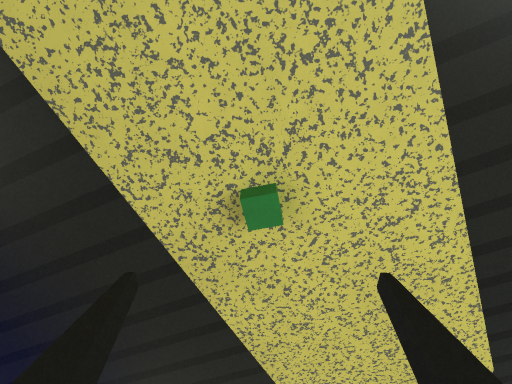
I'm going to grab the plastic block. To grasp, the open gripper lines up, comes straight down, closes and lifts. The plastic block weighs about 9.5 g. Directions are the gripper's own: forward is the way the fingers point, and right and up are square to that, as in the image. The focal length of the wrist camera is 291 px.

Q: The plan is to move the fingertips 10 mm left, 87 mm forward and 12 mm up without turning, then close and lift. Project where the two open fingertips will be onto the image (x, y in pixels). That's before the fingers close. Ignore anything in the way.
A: (164, 172) and (320, 172)

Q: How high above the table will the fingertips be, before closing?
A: 6 mm

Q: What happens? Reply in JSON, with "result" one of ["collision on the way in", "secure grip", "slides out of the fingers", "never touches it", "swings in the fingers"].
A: {"result": "never touches it"}

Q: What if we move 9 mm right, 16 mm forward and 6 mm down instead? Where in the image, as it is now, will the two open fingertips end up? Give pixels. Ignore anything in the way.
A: (168, 264) and (381, 265)

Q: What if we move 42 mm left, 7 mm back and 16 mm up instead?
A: (17, 262) and (286, 262)

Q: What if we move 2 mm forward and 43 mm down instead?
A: (154, 336) and (360, 337)

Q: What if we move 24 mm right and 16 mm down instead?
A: (193, 303) and (422, 304)

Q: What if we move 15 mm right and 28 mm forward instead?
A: (184, 240) and (388, 241)

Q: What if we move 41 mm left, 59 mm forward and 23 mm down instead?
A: (114, 238) and (277, 239)

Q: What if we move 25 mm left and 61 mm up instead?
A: (32, 150) and (342, 150)
